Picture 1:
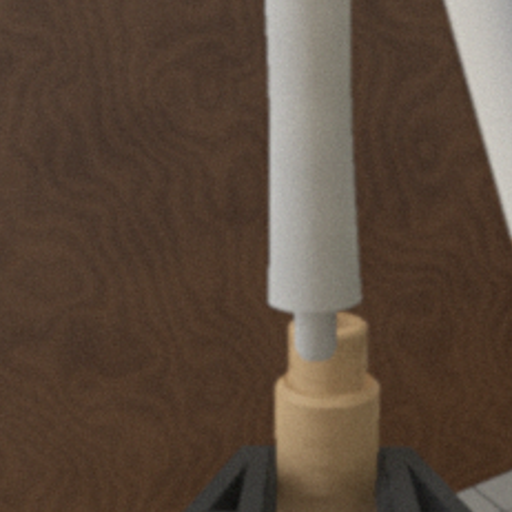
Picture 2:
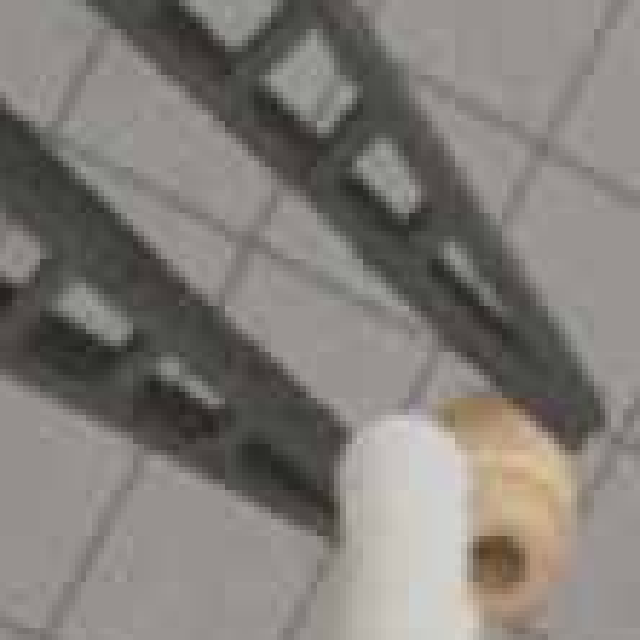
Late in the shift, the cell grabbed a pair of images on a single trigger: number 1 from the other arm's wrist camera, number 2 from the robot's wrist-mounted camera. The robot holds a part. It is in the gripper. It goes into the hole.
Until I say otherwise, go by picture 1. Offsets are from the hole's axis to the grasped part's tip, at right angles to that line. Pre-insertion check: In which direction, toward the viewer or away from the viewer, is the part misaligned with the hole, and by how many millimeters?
Toward the viewer, 10.2 mm

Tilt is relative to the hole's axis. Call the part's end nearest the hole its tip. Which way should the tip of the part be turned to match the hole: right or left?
Left

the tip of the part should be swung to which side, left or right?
left

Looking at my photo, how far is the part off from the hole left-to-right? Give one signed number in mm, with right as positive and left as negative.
-1.2 mm

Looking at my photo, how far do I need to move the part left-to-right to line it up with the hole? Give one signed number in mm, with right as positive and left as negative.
+1.2 mm
